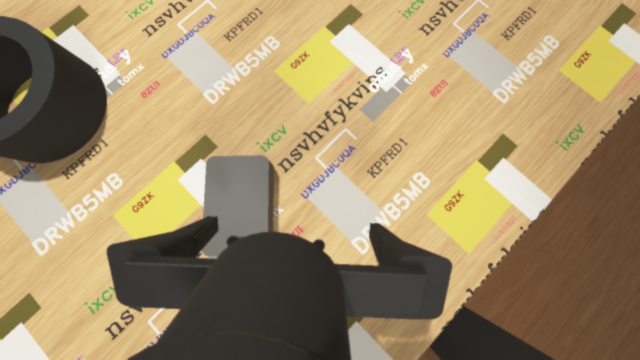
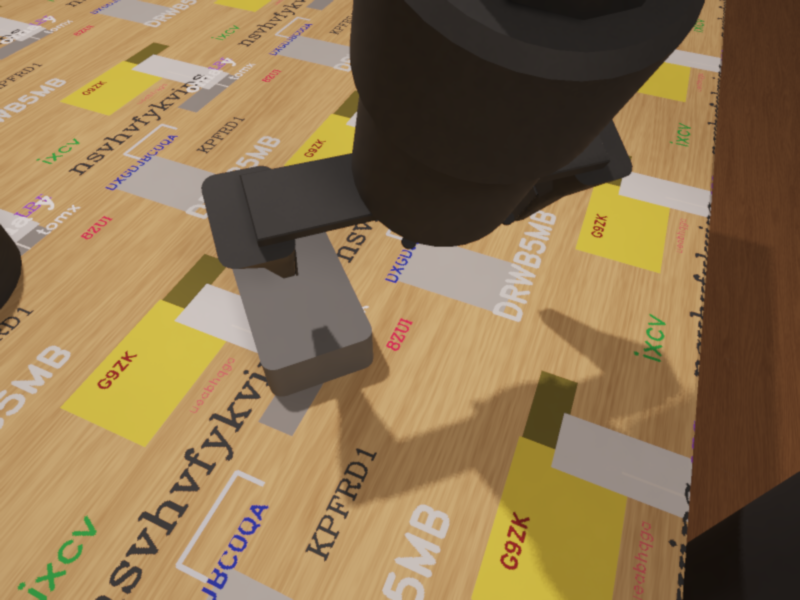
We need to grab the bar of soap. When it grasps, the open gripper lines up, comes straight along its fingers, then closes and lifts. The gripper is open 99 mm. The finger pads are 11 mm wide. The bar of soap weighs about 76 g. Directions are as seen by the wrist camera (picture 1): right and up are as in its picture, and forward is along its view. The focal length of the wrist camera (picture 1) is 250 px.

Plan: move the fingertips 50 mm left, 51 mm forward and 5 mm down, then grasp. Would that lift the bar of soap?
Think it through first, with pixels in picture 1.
Open fingertips: (184, 218) and (299, 223)
Their height above the table: 6 mm
Way in: clear.
The fingers overlap it by 22 mm from their tips.
Width at the pads: 51 mm
Once gripped, the pads press on it head-on.
Weight: about 76 g
Center of mass: (240, 205)
The pads can hold that.
Answer: Yes.

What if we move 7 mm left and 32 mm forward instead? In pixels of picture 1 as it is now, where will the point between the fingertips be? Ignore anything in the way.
(288, 218)

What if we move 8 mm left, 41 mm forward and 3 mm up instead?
(289, 213)
